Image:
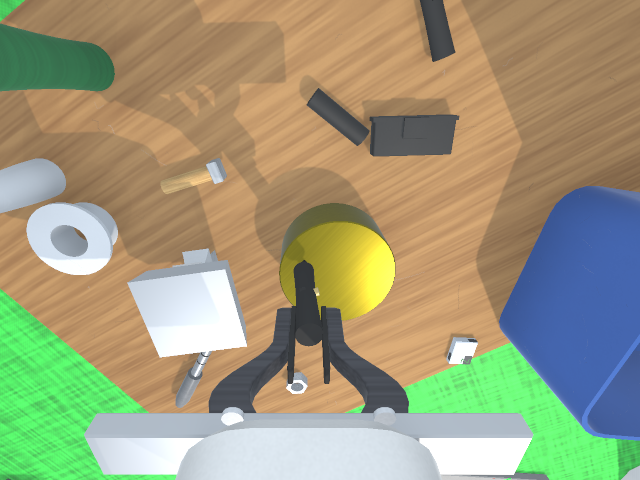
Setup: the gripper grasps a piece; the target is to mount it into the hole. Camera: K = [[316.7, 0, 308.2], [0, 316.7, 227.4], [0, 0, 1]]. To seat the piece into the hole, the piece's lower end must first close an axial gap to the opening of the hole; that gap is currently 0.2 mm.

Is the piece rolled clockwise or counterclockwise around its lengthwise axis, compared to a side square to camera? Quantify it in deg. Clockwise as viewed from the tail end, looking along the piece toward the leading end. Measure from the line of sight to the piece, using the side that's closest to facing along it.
Can't tell exactly from this view: probably between 3° clockwise and 35° counterclockwise. A closer look or another angle would help.
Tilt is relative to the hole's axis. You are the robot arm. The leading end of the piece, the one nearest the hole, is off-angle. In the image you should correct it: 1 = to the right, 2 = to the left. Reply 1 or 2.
1
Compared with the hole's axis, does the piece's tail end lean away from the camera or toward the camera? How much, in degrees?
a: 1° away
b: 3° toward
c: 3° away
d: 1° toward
b
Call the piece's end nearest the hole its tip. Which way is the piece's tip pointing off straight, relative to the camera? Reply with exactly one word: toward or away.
away
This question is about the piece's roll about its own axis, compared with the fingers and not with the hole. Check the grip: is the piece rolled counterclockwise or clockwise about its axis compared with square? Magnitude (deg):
Unclear from this view: probably between 4° clockwise and 33° counterclockwise. I'd look again from closer, or from another side.
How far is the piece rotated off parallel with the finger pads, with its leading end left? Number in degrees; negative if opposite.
3
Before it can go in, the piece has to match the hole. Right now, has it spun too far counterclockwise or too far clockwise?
clockwise
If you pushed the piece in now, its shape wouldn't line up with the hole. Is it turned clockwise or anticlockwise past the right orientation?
It's turned clockwise past it.
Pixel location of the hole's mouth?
(303, 263)
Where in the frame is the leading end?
(303, 263)
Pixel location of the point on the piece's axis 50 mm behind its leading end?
(308, 328)
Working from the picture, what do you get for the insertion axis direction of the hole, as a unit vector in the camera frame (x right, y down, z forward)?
[-0.03, -0.40, 0.92]
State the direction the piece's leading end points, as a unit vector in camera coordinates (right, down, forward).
[-0.06, -0.36, 0.93]
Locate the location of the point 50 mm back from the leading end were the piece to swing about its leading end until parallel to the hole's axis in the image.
(304, 334)
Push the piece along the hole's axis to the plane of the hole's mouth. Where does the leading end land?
(303, 263)
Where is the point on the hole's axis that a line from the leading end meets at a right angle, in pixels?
(303, 263)
